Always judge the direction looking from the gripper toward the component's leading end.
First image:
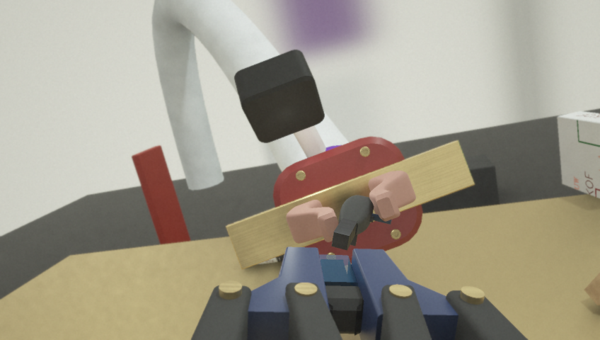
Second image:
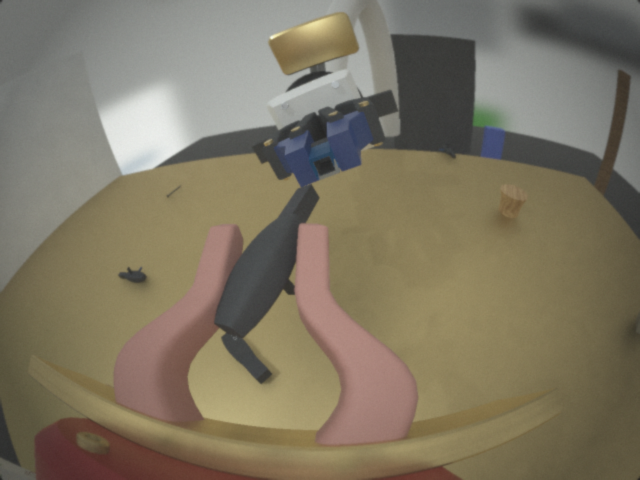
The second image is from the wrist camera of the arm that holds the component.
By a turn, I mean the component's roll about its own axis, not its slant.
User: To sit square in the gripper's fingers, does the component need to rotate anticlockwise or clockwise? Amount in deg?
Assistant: 30° clockwise
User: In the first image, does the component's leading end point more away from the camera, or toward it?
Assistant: Toward
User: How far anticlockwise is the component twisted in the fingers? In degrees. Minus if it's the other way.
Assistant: 30
